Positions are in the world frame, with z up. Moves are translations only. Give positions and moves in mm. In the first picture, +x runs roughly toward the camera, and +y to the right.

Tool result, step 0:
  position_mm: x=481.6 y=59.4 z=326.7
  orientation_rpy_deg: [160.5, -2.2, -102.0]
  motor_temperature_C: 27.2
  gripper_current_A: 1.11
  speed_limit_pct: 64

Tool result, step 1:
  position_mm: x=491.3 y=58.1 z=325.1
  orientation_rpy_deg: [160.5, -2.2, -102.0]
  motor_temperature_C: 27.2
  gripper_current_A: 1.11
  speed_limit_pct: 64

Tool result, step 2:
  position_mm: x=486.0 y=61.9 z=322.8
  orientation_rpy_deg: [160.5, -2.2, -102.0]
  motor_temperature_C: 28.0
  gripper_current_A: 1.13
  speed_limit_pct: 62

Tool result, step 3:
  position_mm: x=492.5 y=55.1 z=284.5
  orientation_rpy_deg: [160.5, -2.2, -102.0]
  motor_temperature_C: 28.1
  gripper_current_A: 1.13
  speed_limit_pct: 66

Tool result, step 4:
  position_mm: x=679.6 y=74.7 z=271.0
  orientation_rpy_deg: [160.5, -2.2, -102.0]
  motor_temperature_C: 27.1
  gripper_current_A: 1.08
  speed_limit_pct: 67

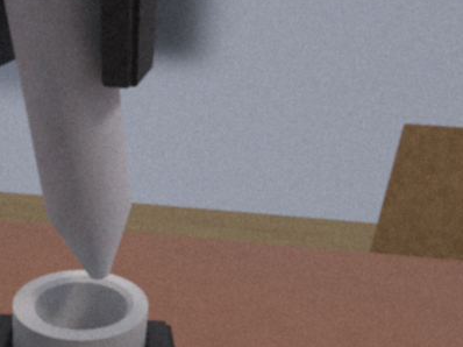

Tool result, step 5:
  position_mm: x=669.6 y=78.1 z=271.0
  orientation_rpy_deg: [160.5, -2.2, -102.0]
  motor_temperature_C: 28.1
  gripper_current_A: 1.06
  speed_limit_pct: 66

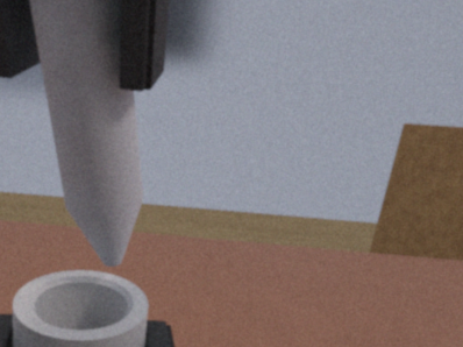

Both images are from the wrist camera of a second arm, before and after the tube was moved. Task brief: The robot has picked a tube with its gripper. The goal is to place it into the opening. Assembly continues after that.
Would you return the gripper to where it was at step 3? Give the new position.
x=492.5 y=55.1 z=284.5
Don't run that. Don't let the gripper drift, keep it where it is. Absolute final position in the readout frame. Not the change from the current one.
x=669.6 y=78.1 z=271.0
